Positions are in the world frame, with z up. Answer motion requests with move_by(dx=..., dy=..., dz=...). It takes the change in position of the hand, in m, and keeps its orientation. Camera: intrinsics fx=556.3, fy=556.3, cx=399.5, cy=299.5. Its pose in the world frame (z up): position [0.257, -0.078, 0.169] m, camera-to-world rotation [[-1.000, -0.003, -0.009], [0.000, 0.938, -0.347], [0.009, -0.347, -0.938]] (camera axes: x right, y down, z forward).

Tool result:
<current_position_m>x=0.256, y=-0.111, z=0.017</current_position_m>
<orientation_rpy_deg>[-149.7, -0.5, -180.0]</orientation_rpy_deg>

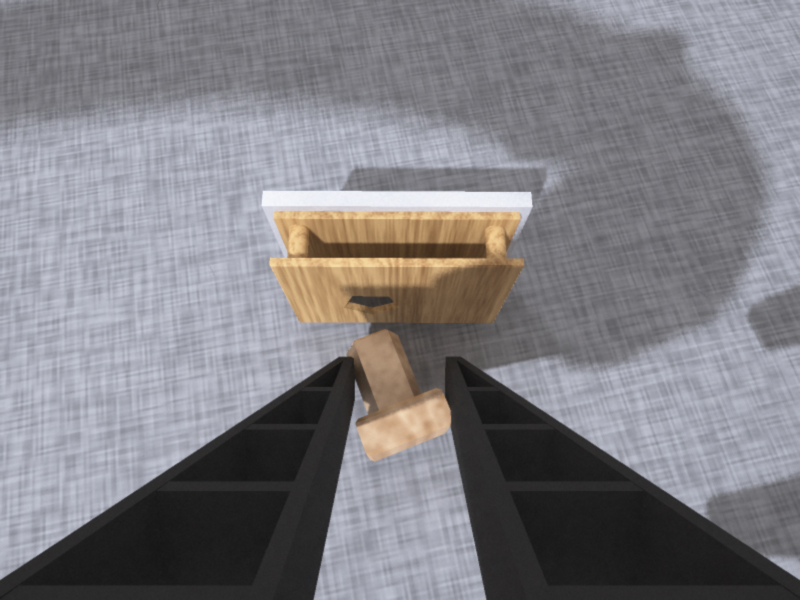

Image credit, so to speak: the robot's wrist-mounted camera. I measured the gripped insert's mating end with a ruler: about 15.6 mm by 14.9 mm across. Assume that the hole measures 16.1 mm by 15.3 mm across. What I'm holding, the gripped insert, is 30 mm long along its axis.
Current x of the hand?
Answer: 0.256 m
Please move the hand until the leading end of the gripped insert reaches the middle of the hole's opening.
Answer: move_by(dx=0.000, dy=-0.011, dz=0.000)
